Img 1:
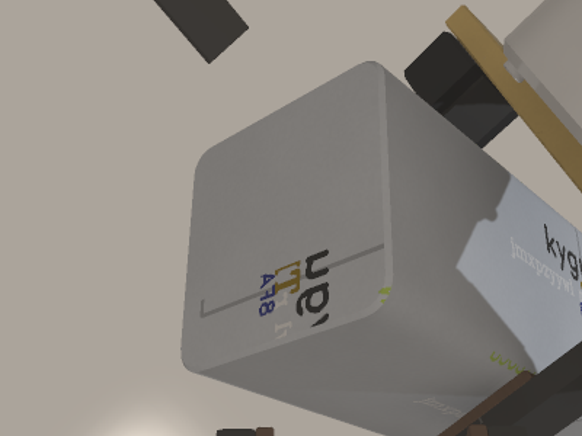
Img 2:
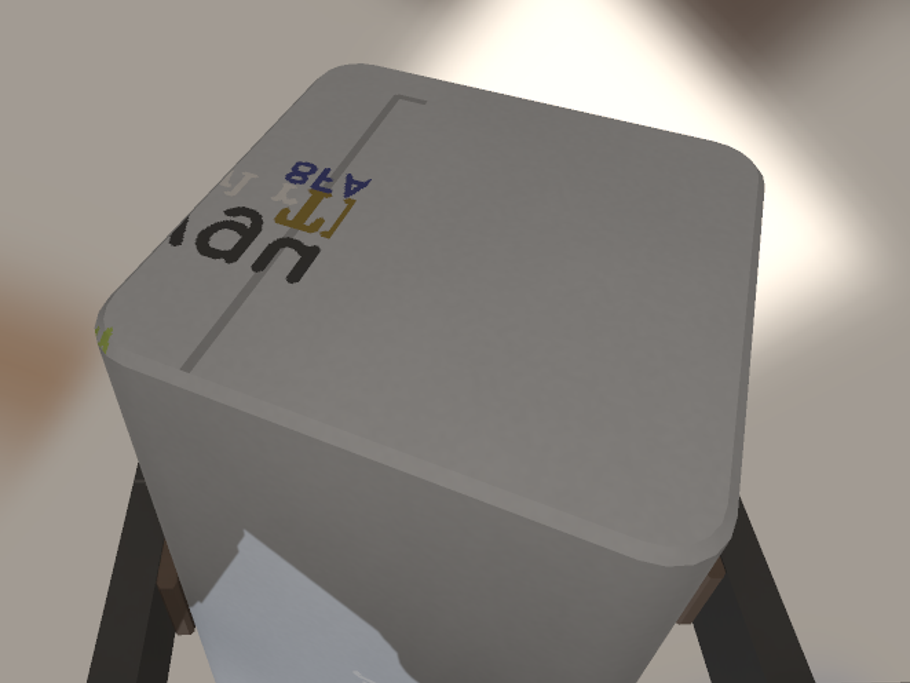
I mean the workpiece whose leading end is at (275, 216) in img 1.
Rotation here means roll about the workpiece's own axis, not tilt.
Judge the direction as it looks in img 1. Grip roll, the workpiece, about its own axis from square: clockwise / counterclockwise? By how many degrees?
24 degrees clockwise

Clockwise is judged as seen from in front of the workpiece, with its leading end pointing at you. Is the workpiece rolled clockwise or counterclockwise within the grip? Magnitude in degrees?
24 degrees clockwise

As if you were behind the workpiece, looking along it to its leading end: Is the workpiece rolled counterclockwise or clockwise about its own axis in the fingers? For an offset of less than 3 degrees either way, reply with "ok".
Counterclockwise

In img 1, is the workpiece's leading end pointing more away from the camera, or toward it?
Toward
